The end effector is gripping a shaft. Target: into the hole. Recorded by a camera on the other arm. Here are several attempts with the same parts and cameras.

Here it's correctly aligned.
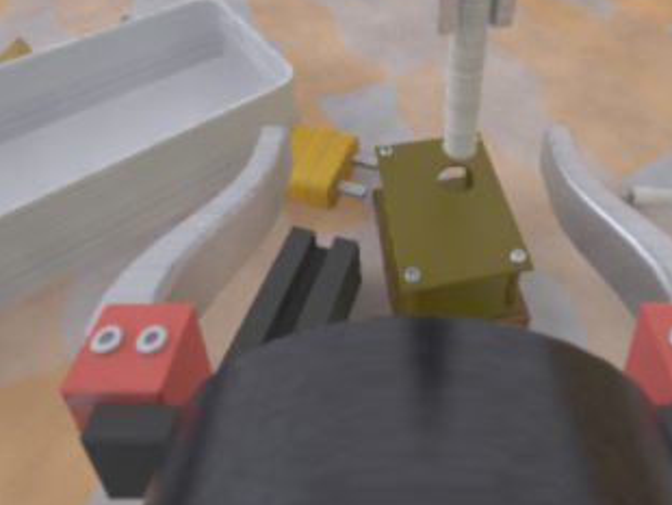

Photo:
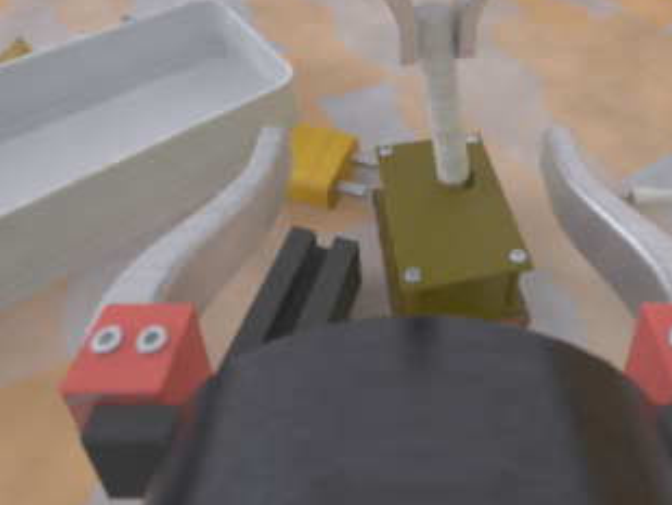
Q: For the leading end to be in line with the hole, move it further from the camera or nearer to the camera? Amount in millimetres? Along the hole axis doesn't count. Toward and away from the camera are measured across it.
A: further, 0.5 mm
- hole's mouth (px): (457, 178)
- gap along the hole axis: 4.3 mm

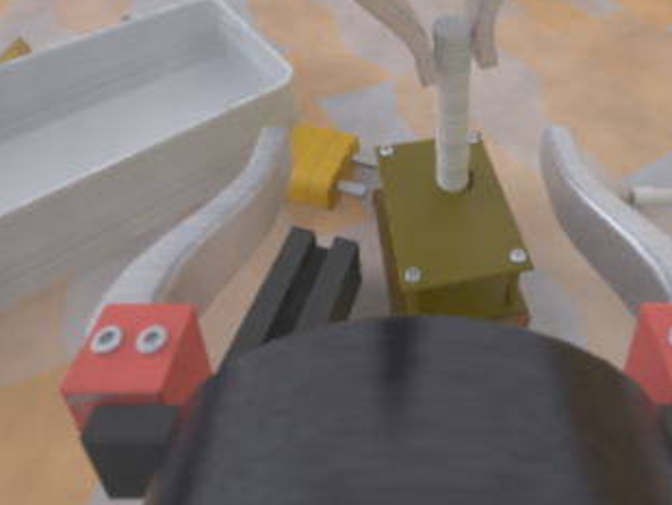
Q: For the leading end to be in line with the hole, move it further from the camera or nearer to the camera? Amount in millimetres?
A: further, 3.1 mm
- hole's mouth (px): (457, 178)
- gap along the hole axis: 2.9 mm

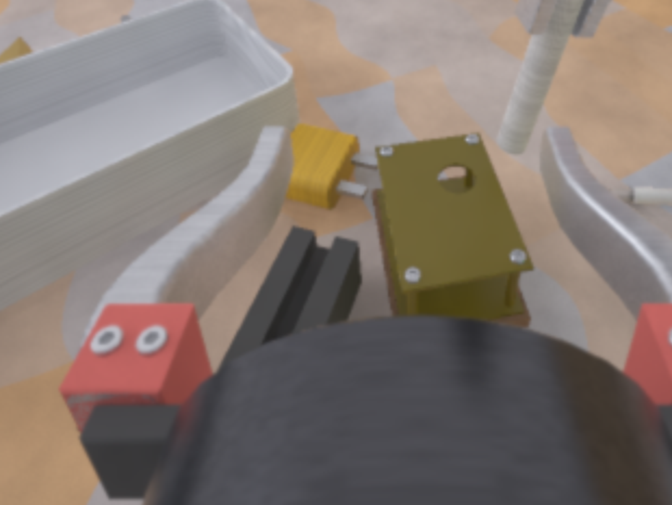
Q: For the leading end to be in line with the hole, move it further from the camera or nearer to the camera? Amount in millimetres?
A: nearer, 17.4 mm
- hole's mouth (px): (457, 178)
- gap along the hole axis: 12.0 mm

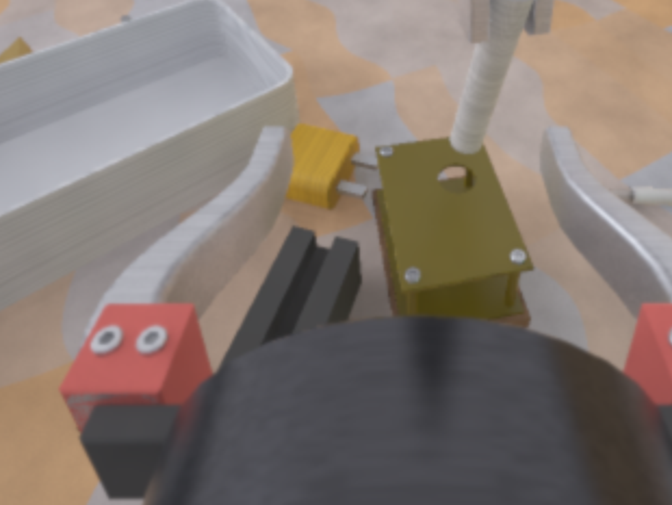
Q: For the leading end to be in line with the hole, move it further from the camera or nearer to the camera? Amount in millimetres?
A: nearer, 0.9 mm
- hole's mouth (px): (457, 178)
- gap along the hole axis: 26.1 mm

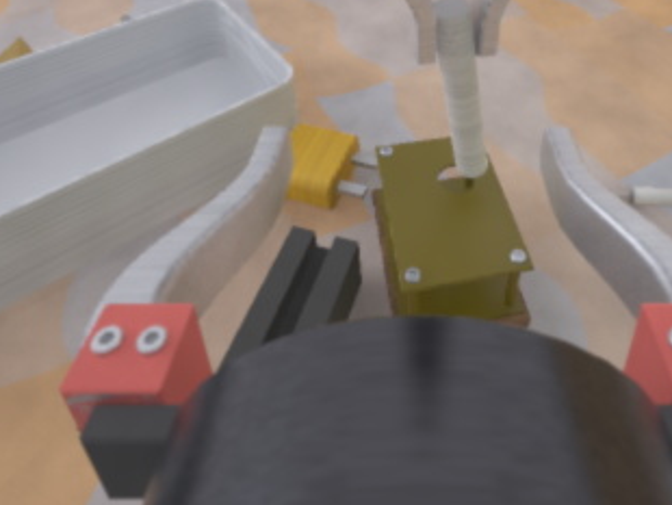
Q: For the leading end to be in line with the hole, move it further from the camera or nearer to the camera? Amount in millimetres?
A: further, 1.3 mm
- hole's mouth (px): (457, 178)
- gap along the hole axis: 12.3 mm

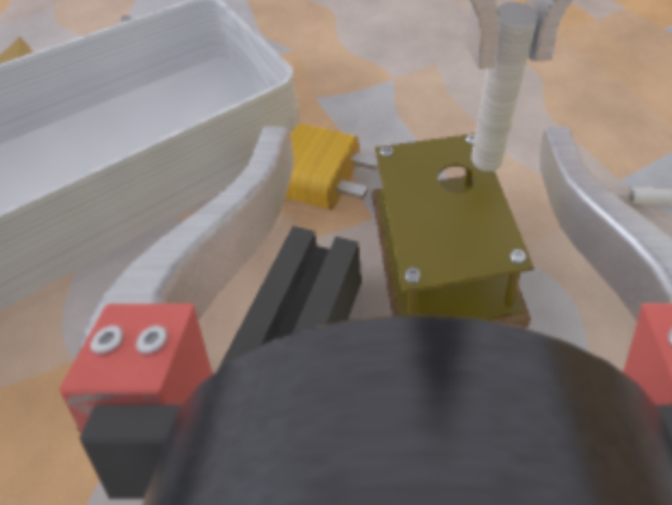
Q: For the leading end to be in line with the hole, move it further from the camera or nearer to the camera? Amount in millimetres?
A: nearer, 3.9 mm
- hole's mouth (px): (457, 178)
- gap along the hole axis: 12.9 mm
